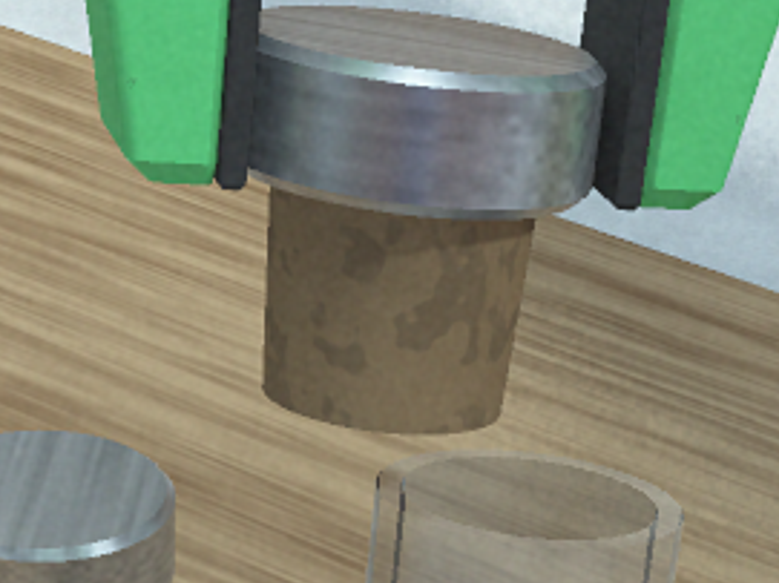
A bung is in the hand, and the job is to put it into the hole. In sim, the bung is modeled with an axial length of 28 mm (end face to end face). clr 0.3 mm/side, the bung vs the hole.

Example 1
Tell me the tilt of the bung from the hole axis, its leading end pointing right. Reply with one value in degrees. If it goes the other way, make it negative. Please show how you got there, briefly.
Leading end at (381, 398)
20 mm back along its center line: (409, 146)
If it were straight, that would be at (406, 146)
The difference has a component of 2.6 px right
At about 13.06 px/mm, that's 2.6 / 13.06 = 0.2 mm
Its rear end leans asin(0.2 / 20) = 1° that way, so its leading end points left
Answer: -1
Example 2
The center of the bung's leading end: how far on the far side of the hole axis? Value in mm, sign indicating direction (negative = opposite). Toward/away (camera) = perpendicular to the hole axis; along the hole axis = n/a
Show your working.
Leading end at (381, 398), hole at (530, 497)
Gap along the axis ≈ 7.6 mm
Pushed straight in, it lands at (372, 489)
Its miss has a component of 10.6 px toward the camera
Scale that way ≈ 3.73 px/mm
Offset = 10.6 / 3.73 = 2.8 mm
Answer: -2.8
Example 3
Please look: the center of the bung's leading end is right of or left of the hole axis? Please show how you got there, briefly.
Leading end at (381, 398), hole at (530, 497)
Gap along the axis ≈ 7.6 mm
Pushed straight in, it lands at (372, 489)
Its miss has a component of 157.0 px left
Scale that way ≈ 12.34 px/mm
Offset = 157.0 / 12.34 = 12.7 mm
Answer: left
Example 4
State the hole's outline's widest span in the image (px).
257 px
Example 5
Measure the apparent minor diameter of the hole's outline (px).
77 px
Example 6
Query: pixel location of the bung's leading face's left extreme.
(262, 384)
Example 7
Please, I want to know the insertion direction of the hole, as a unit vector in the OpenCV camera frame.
[-0.11, 0.91, 0.41]
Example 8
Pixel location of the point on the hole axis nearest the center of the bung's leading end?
(540, 407)
